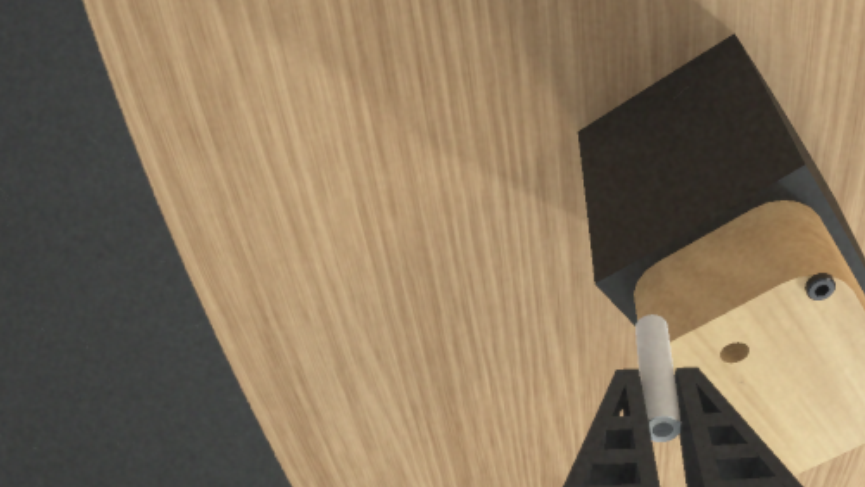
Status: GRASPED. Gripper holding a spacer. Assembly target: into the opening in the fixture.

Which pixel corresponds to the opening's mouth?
[734, 352]
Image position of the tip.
[651, 327]
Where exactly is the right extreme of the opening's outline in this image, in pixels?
[749, 349]
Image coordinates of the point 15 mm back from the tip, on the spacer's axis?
[657, 378]
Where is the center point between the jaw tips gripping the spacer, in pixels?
[655, 378]
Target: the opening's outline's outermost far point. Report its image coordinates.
[736, 362]
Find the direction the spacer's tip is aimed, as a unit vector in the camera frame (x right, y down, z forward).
[0.07, -0.51, 0.86]
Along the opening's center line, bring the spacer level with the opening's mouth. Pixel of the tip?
[645, 294]
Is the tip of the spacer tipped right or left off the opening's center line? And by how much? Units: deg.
1° right
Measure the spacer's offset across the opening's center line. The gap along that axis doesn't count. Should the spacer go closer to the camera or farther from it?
Farther
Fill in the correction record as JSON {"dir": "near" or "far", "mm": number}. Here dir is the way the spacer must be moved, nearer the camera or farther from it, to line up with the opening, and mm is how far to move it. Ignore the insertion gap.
{"dir": "far", "mm": 23.7}
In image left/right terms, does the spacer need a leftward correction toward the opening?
No
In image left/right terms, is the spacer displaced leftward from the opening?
Yes
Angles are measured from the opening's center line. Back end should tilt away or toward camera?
away
